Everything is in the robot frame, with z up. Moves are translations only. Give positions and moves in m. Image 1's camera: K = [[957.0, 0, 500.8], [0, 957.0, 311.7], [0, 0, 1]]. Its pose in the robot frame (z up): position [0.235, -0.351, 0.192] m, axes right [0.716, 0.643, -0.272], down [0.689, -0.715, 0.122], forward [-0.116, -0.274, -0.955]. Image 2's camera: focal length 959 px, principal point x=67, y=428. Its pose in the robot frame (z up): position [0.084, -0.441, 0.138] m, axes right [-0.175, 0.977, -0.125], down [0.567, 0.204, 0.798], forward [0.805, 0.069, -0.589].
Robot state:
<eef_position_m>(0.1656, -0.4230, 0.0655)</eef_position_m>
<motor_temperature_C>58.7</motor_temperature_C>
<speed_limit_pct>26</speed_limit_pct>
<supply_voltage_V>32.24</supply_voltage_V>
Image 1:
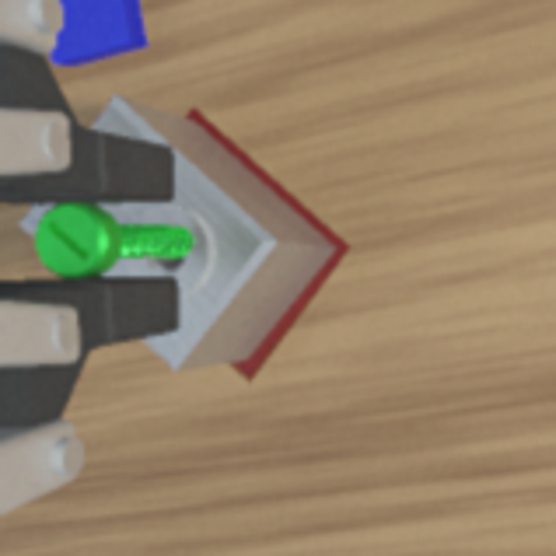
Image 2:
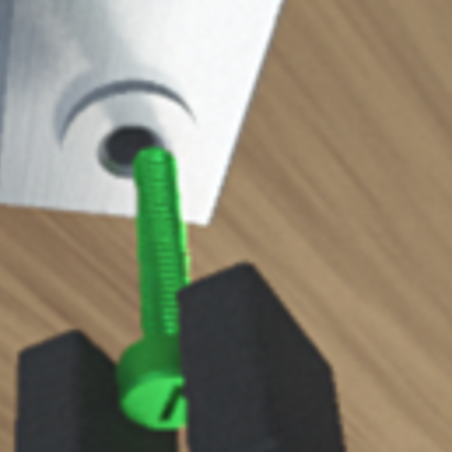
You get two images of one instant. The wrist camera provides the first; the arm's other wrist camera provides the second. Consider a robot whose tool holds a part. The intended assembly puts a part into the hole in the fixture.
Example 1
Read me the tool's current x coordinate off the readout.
0.1656

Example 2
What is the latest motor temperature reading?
58.7 C

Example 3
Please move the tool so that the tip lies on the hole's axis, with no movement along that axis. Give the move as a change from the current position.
(-0.0008, -0.0034, 0.0005)
